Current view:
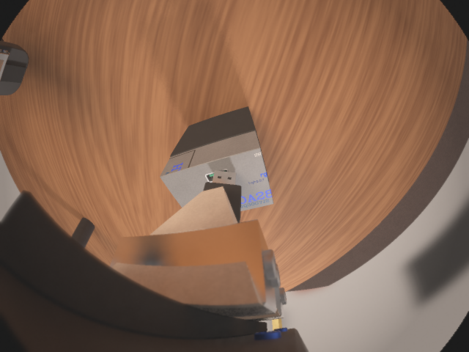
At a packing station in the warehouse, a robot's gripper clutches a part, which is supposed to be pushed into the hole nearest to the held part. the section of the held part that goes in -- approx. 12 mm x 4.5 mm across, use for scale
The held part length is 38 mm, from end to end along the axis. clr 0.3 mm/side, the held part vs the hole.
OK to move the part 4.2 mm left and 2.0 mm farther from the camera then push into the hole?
No. Tilt the part's tail end 3 degrees right, pivoting on its tip. Twist it 23 degrees counterclockwise, as seen from its tail end. Then make that move, and guide it straight in.
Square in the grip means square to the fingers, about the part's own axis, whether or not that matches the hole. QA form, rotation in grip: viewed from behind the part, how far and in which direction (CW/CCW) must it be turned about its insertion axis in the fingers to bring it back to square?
23° CCW
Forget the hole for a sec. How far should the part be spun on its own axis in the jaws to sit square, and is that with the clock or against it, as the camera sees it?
23 degrees against the clock
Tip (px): (225, 174)
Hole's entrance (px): (217, 175)
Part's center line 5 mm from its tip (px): (224, 180)
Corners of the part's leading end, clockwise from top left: (214, 170), (236, 172), (235, 178), (214, 176)
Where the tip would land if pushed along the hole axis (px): (225, 173)
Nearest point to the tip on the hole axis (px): (217, 176)
